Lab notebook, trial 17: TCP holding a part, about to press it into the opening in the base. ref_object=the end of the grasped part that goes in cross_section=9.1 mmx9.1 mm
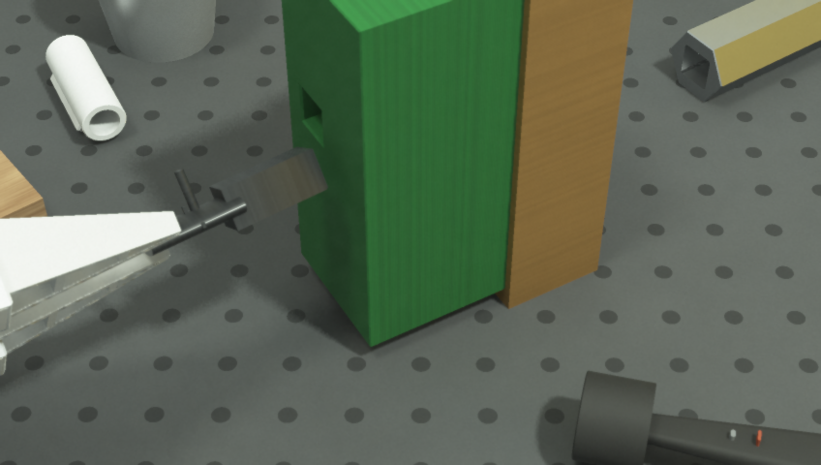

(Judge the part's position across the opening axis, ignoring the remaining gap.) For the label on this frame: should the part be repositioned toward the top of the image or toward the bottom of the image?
Top

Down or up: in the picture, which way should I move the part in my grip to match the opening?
up

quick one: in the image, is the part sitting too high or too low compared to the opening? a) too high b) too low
b

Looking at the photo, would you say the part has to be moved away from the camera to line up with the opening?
Yes

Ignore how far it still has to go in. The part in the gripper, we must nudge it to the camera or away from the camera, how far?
Away from the camera, 5.7 mm.

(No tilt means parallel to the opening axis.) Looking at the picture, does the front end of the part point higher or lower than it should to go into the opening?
higher

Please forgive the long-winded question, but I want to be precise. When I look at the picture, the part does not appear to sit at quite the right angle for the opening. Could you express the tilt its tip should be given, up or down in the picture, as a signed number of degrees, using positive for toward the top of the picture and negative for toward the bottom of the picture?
-4°
